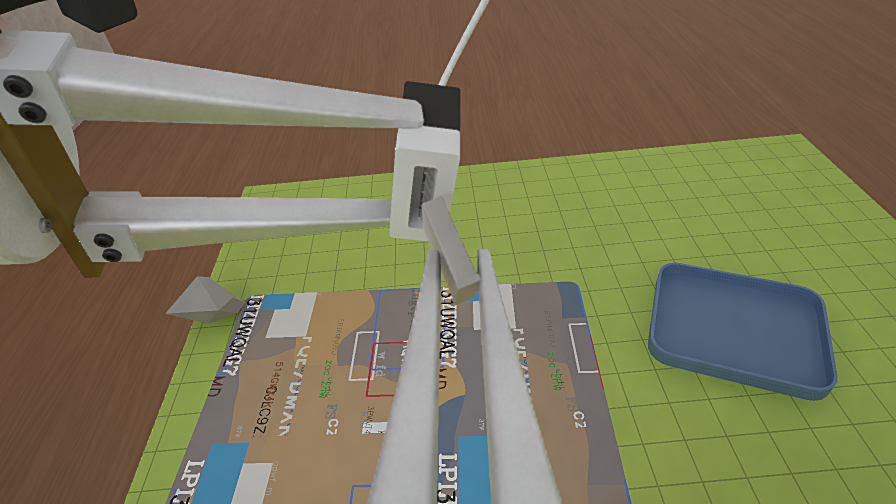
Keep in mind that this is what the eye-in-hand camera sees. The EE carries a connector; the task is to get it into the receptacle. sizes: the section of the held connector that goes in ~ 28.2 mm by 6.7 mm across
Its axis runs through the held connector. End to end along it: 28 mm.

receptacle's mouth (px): [421, 199]
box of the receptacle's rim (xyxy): [407, 165, 437, 229]
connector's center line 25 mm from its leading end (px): [462, 285]
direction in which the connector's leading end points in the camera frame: [-0.39, -0.89, 0.22]
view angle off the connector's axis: 73°
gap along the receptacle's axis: 8.9 mm
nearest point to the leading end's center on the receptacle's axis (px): [420, 218]
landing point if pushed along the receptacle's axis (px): [433, 195]
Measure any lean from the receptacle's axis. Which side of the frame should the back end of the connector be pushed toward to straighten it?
Left
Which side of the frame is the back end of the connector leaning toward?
Right
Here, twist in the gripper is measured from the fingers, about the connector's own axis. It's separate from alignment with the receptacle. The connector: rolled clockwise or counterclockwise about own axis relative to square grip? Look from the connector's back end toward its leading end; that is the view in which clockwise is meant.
clockwise
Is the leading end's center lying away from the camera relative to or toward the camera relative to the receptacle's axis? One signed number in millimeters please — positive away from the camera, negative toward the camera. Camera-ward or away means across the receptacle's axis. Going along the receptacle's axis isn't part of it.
-2.3
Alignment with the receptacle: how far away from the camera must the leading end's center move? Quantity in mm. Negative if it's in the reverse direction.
2.3
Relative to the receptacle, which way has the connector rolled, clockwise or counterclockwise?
counterclockwise
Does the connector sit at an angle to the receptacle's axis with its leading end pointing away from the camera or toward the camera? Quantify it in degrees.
toward, 24°
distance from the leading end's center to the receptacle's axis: 4.4 mm
